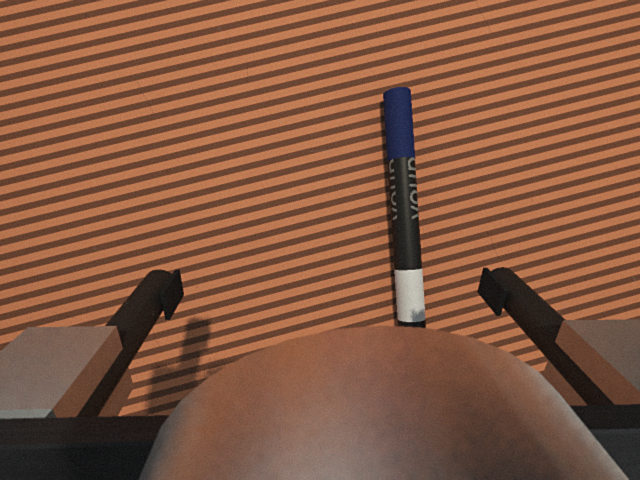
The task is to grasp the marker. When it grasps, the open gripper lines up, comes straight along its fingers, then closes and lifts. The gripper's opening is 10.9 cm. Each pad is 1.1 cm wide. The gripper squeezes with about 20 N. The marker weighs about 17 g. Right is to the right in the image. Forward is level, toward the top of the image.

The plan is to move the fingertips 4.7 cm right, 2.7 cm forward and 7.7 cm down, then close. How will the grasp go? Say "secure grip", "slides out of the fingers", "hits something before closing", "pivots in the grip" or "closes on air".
secure grip

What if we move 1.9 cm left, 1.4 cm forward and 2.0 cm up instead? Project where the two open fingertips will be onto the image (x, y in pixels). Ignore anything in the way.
(94, 241) and (450, 240)

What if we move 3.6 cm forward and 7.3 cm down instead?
(228, 203) and (416, 203)

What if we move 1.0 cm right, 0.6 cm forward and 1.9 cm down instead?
(223, 262) and (481, 261)

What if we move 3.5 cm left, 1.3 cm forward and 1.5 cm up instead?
(52, 246) and (396, 245)

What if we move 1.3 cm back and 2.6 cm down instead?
(204, 304) and (450, 302)

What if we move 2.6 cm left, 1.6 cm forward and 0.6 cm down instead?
(117, 238) and (404, 237)

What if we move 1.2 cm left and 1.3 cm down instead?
(163, 277) and (433, 275)
